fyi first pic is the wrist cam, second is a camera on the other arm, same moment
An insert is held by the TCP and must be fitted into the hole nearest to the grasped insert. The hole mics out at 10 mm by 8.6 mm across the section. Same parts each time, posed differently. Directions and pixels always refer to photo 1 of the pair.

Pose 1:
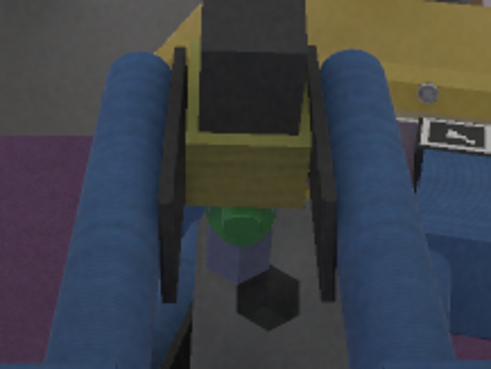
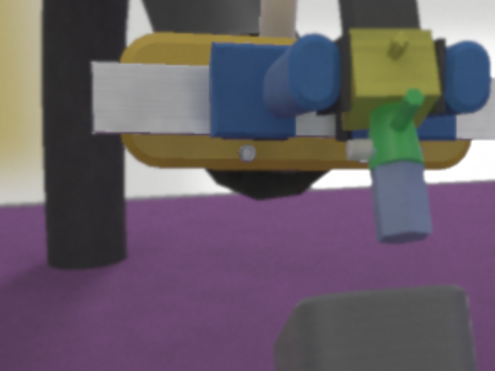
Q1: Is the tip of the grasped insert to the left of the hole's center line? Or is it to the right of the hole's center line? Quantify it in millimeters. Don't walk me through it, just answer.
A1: 5 mm left
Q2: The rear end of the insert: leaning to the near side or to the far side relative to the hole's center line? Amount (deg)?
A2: 1° to the near side
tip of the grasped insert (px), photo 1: (237, 253)
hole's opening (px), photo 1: (268, 296)
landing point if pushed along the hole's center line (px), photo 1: (234, 296)
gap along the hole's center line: 10 mm

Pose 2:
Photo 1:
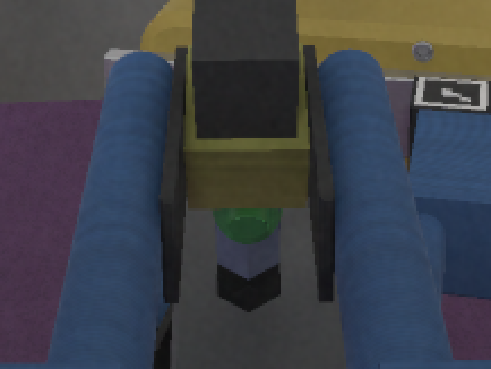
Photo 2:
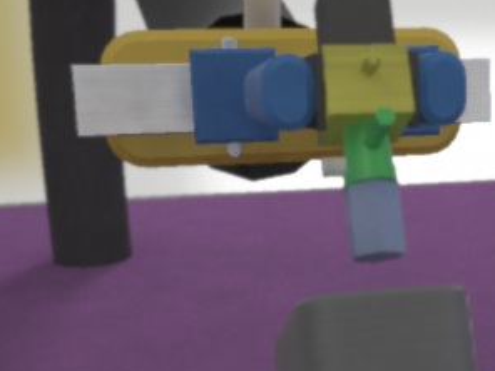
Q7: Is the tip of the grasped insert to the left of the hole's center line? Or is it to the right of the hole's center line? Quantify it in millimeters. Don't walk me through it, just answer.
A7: 0 mm
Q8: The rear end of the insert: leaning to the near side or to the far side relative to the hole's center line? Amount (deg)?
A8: 0°
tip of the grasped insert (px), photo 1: (247, 248)
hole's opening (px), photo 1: (248, 277)
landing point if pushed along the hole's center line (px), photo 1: (248, 277)
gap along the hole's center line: 8 mm

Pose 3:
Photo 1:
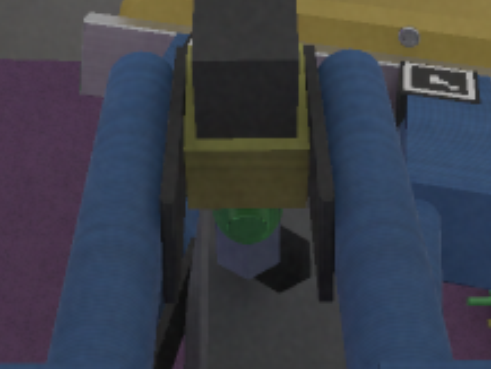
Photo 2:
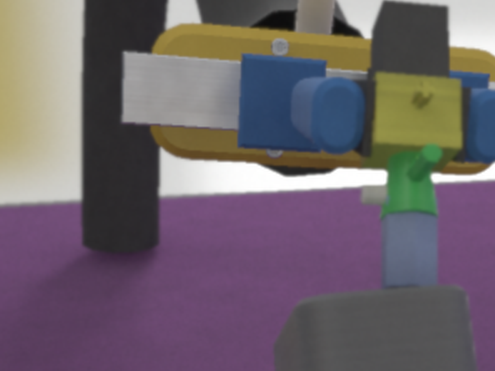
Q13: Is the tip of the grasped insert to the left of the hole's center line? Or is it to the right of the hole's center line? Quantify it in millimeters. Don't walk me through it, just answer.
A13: 4 mm left
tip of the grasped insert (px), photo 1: (247, 248)
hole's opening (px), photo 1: (278, 257)
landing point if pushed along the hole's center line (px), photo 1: (246, 255)
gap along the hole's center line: 2 mm

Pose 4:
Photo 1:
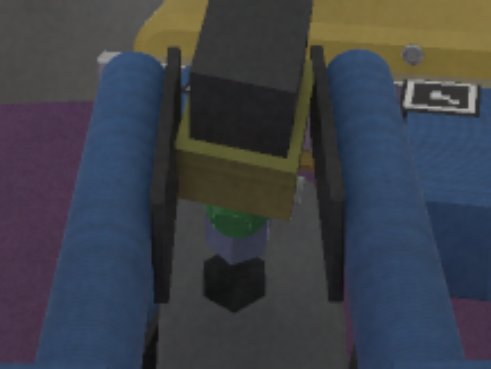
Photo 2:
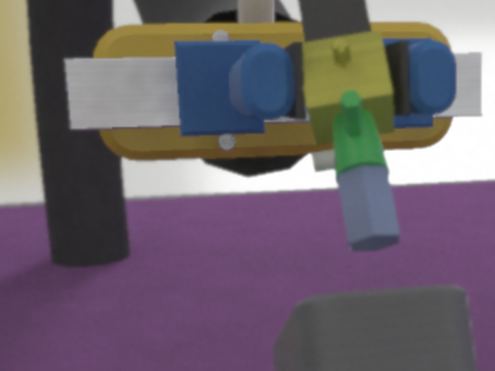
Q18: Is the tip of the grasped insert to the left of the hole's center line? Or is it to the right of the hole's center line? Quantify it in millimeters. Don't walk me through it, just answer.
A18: 1 mm right
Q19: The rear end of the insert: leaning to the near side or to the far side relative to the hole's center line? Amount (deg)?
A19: 5° to the near side
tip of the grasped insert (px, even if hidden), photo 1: (237, 233)
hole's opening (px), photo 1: (234, 278)
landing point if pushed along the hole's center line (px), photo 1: (238, 269)
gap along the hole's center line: 9 mm

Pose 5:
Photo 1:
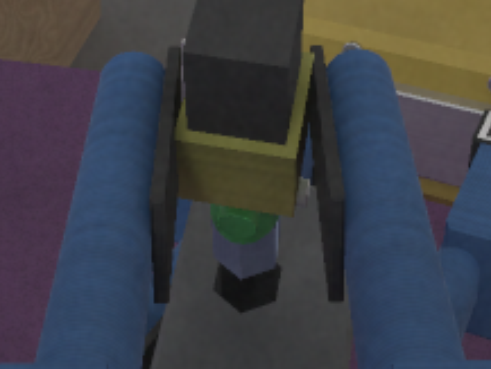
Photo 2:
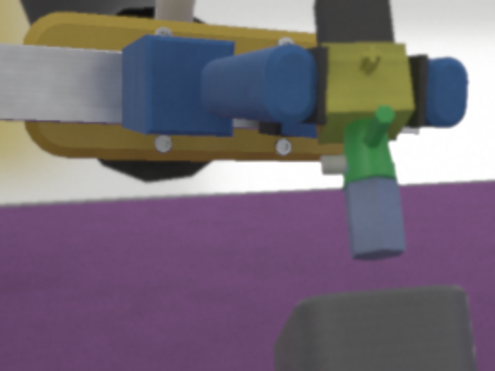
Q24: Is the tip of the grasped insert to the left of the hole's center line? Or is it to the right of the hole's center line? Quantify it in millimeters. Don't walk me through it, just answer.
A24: 0 mm
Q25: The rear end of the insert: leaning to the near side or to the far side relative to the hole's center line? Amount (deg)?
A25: 0°
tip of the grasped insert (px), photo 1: (247, 248)
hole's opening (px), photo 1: (247, 278)
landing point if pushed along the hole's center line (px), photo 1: (247, 278)
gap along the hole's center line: 8 mm
